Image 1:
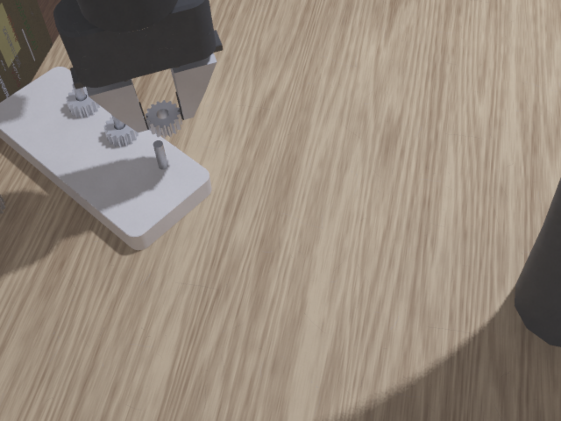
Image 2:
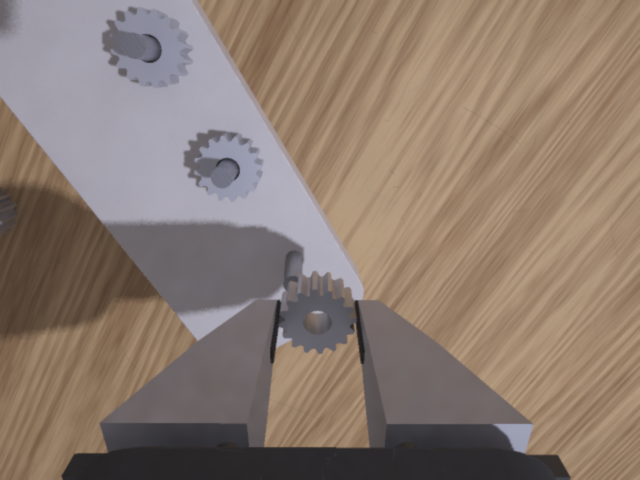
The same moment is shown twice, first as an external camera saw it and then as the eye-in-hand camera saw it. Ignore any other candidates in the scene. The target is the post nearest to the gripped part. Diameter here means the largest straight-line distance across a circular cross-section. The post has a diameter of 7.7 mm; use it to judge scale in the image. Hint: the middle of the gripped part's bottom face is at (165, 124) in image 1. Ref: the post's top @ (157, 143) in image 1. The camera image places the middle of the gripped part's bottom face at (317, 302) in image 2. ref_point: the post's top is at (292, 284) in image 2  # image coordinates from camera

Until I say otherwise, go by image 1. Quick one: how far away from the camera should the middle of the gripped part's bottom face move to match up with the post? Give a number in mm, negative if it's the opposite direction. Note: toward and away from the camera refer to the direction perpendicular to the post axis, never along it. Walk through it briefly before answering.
Image 1: leading end at (165, 124), post at (157, 143)
Image 2: leading end at (317, 302), post at (292, 284)
Let g be the gap along the axis, d the offset away from image 1's camera, and s the offset to the right in image 1
s ≈ 9.0 mm
In image 1 it looks 13.1 mm out along the axis: 0.68 g + 0.74 d - 0.01 s = 13.1
In image 2 it looks 6.1 mm out along the axis: 0.45 g - 0.89 d = 6.1
Solving: g = 17.3 mm, d = 1.9 mm
Answer: -1.9

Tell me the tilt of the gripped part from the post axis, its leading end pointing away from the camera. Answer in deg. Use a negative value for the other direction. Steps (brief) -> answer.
If it were straight, the gripped part would be seen about 44° from end-on
It's seen about 39° from end-on
Its tail end leans 44 - 39 = 5° closer to the camera, so its leading end points farther from the camera
Answer: 5

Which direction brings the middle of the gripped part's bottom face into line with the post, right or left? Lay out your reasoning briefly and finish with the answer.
Leading end at (165, 124), post at (157, 143)
Gap along the axis ≈ 17.4 mm
Pushed straight on, it lands at (169, 139)
Its miss has a component of 11.8 px right
Scale that way ≈ 1.31 px/mm
Offset = 11.8 / 1.31 = 9.0 mm
Answer: left
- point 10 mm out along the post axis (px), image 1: (155, 135)
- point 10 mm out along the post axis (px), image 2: (292, 296)
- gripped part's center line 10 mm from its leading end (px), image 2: (317, 319)
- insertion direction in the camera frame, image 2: [-0.04, -0.35, 0.93]
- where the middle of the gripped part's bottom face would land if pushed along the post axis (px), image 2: (315, 280)

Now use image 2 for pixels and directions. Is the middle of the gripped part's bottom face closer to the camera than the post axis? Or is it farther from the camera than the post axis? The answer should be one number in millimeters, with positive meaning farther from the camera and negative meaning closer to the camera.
-1.4

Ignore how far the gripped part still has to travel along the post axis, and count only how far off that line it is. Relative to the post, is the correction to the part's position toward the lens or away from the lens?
Away from the lens
